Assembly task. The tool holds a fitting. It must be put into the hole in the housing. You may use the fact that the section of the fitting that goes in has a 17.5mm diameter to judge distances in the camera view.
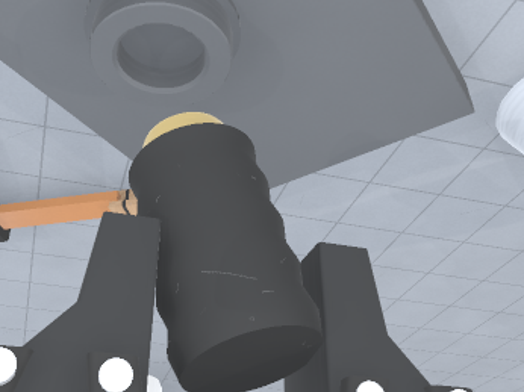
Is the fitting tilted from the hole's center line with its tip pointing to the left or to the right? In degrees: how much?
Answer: Left, 14 degrees
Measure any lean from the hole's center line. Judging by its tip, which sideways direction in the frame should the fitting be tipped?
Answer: Right
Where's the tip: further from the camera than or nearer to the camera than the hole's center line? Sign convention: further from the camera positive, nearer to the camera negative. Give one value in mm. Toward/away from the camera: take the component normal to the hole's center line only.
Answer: 0.7
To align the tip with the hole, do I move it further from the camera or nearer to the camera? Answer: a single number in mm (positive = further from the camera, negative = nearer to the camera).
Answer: -0.7
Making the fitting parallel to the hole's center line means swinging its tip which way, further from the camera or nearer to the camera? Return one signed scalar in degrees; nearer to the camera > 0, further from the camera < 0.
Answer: 4
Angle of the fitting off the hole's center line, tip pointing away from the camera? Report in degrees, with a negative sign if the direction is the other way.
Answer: 4
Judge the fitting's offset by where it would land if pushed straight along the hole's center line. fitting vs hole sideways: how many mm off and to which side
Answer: 6.0 mm, right
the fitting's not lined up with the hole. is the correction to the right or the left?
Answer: to the left
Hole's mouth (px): [161, 60]
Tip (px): [184, 141]
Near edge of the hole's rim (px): [162, 26]
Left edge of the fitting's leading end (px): [143, 146]
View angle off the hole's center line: 44 degrees
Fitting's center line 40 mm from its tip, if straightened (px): [176, 332]
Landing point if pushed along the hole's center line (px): [188, 64]
